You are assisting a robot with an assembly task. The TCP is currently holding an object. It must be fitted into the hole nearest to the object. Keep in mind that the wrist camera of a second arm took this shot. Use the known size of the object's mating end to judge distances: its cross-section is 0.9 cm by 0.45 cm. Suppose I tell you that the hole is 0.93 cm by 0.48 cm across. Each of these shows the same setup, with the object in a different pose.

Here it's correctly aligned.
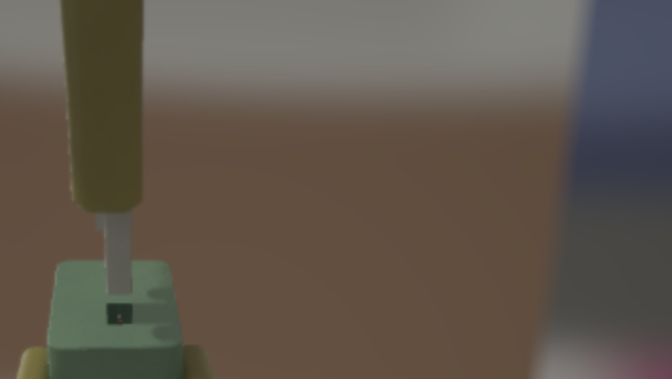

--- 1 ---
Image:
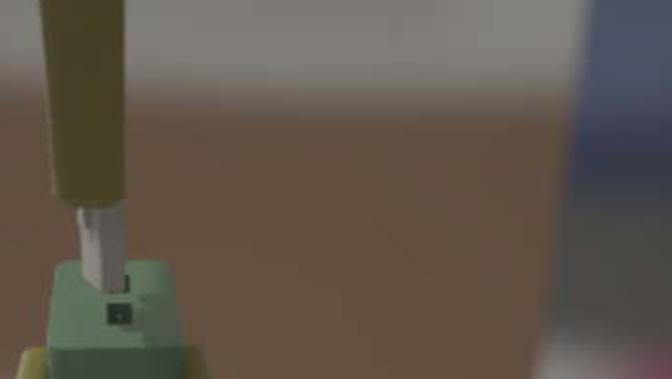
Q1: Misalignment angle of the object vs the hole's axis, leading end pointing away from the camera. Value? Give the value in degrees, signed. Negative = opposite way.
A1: -2

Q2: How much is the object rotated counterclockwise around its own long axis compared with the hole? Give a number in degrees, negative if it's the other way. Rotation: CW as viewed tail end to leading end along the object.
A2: 23

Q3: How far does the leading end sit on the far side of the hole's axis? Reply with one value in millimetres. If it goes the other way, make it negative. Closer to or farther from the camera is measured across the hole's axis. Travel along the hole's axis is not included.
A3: -3.0

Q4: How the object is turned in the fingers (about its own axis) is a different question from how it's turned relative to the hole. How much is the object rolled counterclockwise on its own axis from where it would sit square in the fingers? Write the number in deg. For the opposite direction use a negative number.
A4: 23
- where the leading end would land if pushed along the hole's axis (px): (105, 320)

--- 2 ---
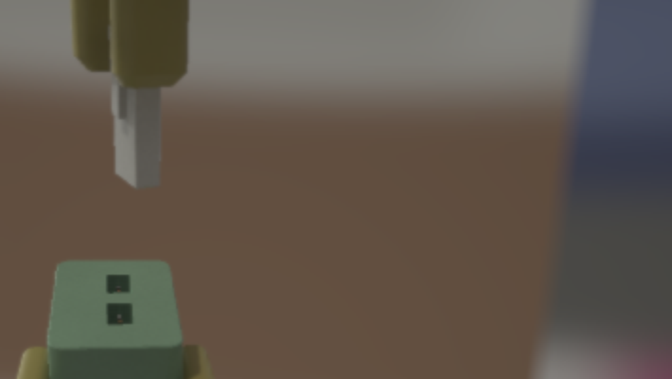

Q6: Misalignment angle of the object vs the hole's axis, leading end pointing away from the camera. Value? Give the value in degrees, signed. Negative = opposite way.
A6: 2

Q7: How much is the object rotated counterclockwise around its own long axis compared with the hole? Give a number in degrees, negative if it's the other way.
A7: 21

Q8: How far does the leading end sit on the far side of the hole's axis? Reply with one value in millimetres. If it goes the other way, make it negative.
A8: 0.0

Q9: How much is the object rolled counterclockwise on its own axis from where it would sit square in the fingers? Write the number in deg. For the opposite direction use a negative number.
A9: 0
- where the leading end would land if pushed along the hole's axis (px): (138, 313)

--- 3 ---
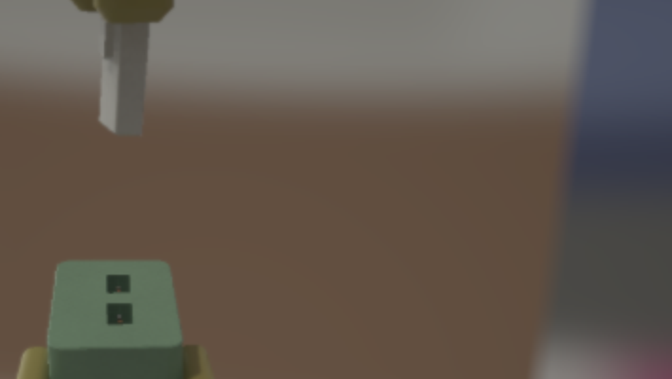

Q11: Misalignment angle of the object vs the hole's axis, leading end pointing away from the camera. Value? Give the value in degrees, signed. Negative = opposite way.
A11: -1

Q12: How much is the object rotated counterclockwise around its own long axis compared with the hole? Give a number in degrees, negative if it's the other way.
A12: 16

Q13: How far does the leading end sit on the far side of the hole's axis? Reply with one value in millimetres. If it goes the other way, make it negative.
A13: -1.1
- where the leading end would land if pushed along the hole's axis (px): (123, 316)

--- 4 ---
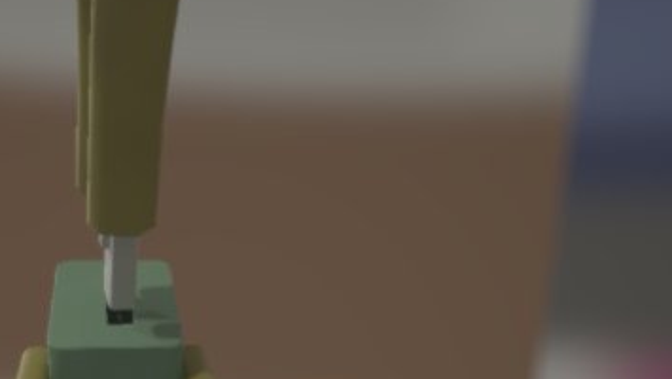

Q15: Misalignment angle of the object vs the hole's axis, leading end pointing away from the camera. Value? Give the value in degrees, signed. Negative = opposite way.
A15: 3

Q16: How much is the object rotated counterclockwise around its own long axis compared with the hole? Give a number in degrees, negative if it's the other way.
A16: 7

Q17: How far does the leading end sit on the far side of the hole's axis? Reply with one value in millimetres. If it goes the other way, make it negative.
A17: 2.3

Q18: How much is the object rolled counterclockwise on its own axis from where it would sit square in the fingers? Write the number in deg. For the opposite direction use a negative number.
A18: 0
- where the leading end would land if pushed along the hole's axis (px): (119, 308)

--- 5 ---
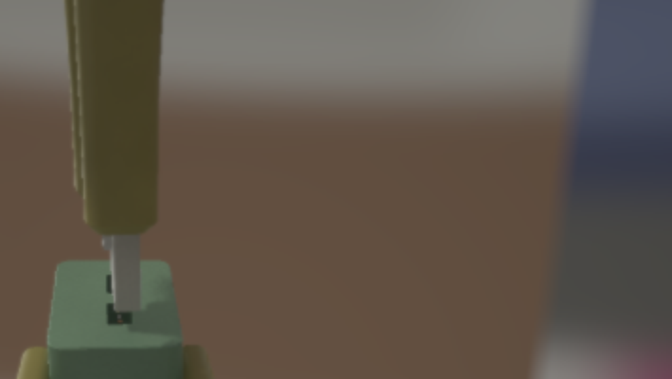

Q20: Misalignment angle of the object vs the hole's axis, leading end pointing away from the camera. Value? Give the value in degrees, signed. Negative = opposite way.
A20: 7

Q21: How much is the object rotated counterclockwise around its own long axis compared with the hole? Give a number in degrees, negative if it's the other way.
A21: 3

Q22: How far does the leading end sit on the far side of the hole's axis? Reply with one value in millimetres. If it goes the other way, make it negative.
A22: -3.1

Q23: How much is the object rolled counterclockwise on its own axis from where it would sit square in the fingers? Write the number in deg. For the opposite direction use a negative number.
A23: -3
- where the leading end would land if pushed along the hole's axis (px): (126, 320)
